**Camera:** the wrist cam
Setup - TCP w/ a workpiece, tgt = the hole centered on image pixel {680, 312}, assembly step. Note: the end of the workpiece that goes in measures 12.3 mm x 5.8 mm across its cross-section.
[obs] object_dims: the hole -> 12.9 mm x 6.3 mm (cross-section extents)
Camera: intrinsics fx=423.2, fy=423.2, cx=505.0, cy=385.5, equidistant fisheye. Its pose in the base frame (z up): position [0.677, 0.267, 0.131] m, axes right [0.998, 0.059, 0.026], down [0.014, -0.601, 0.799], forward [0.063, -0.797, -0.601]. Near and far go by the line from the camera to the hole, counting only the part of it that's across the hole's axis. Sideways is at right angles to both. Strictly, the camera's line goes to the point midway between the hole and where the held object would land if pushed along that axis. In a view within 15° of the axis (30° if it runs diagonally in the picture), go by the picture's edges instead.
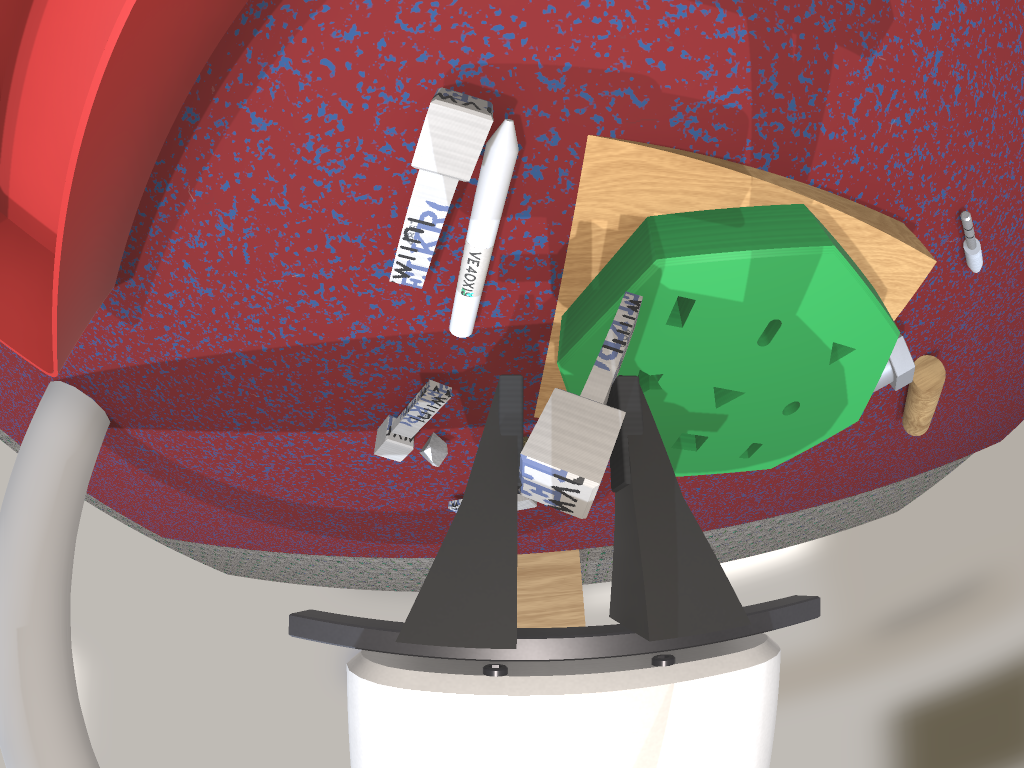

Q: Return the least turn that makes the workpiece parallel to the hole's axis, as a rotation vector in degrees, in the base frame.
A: [2, 17, 0]
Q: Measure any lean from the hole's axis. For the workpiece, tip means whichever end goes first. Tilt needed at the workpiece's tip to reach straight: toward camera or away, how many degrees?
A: Toward, 9°
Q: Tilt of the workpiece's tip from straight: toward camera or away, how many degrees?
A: Away, 9°
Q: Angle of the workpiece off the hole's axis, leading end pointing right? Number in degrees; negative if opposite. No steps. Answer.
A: 14
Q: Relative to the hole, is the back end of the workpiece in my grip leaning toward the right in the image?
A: No
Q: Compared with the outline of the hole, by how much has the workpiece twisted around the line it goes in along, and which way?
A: Anticlockwise, 5°.
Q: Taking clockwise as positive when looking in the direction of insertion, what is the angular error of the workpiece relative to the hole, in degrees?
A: -5°
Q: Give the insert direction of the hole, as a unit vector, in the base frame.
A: [0.18, 0.00, -0.98]
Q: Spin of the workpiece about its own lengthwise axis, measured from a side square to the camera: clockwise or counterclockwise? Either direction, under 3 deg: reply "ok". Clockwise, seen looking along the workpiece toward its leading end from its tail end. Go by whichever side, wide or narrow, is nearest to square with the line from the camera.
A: Counterclockwise
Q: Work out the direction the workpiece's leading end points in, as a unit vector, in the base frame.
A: [0.45, -0.04, -0.89]
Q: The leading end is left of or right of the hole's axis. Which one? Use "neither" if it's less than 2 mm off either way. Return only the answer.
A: Left
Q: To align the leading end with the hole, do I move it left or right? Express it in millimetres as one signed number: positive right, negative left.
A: 16
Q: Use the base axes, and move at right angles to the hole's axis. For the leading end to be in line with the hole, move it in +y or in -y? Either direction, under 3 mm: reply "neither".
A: neither
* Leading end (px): [630, 309]
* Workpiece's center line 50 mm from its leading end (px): [583, 424]
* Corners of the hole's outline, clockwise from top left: [678, 296], [696, 300], [682, 327], [665, 324]
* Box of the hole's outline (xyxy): [665, 296, 696, 327]
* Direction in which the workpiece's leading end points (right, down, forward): [0.43, -0.68, 0.59]
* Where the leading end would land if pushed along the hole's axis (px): [630, 306]
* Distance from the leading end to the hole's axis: 17 mm
